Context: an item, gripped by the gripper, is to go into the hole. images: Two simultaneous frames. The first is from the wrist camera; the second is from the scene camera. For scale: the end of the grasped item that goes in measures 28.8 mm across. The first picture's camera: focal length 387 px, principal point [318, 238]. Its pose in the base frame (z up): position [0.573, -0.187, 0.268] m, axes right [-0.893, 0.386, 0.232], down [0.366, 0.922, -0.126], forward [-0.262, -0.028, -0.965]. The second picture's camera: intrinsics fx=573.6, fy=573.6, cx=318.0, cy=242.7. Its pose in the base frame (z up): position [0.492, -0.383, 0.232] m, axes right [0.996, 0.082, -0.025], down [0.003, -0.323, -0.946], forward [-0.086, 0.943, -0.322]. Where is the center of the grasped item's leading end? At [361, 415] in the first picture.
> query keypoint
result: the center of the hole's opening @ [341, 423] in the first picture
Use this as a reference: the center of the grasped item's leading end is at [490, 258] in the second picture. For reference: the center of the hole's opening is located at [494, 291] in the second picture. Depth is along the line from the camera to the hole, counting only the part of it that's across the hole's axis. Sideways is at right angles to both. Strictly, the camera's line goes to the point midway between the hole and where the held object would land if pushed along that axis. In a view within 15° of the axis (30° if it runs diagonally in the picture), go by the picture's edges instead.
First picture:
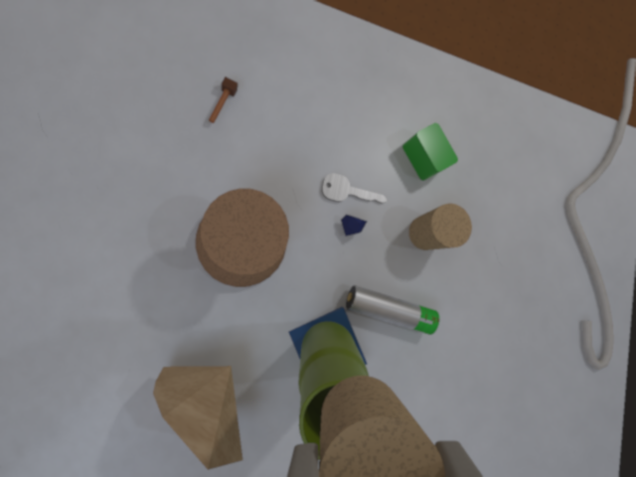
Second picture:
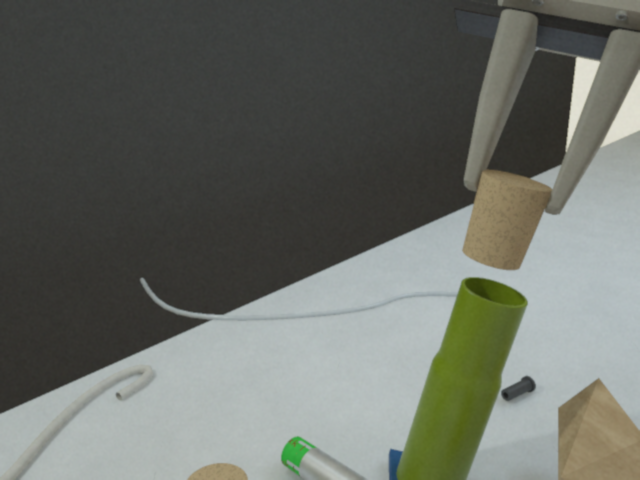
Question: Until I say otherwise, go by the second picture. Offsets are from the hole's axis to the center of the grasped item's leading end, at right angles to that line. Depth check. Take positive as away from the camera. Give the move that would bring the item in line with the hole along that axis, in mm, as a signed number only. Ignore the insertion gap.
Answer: +10
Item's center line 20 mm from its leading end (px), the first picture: [370, 445]
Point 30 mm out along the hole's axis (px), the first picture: [349, 467]
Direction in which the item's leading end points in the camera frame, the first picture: [-0.02, 0.04, 1.00]
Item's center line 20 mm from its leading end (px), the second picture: [504, 217]
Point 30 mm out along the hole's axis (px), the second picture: [514, 233]
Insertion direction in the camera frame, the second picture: [-0.21, 0.92, 0.33]
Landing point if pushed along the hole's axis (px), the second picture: [479, 293]
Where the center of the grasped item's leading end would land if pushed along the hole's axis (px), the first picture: [355, 395]
